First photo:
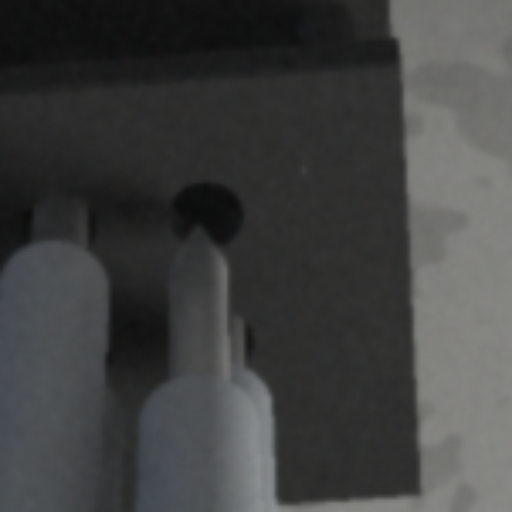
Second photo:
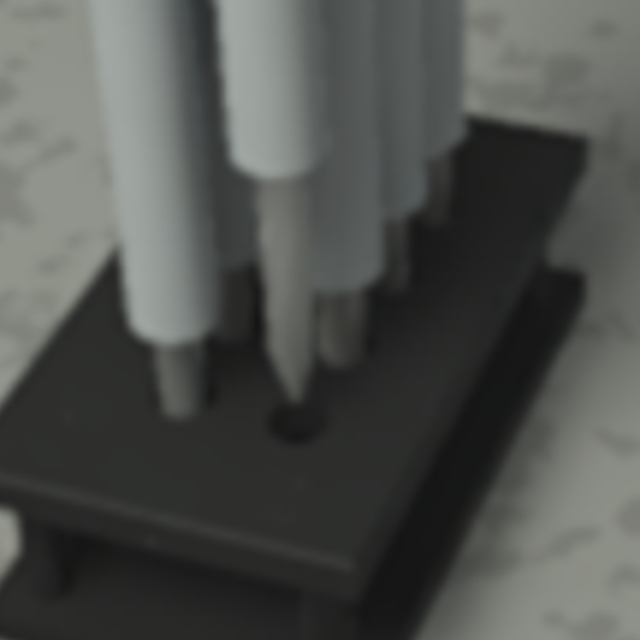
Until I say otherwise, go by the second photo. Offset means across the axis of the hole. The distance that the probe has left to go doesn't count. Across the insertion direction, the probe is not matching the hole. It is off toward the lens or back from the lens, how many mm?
Back from the lens, 1 mm.
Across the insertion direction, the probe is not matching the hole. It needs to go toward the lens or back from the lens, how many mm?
Toward the lens, 1 mm.
